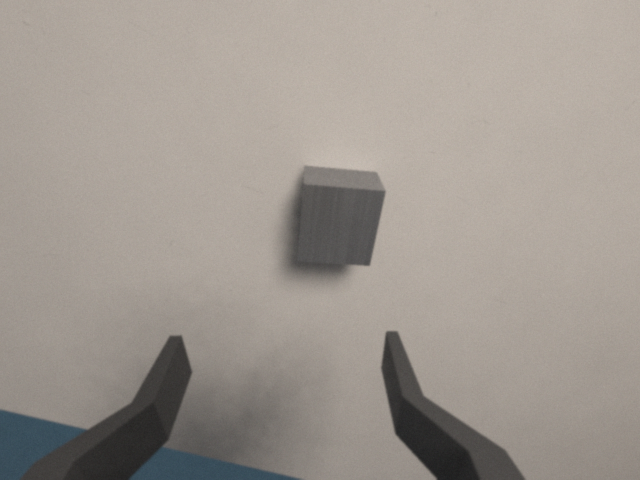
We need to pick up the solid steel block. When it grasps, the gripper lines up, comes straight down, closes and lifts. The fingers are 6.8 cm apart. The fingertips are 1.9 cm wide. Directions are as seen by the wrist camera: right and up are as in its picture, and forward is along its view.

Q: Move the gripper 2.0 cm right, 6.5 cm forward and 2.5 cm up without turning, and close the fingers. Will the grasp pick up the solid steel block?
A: No

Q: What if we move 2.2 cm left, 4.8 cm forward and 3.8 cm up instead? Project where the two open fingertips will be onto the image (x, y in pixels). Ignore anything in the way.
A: (180, 243) and (320, 242)

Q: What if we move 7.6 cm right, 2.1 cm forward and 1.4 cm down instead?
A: (395, 371) and (560, 367)

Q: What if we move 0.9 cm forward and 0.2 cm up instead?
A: (196, 342) and (379, 338)

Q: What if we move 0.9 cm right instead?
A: (212, 354) and (407, 350)

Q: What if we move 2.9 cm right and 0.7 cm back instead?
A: (268, 361) and (475, 357)

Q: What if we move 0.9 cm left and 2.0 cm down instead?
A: (162, 413) and (358, 408)

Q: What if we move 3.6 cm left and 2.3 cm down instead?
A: (82, 422) and (279, 417)
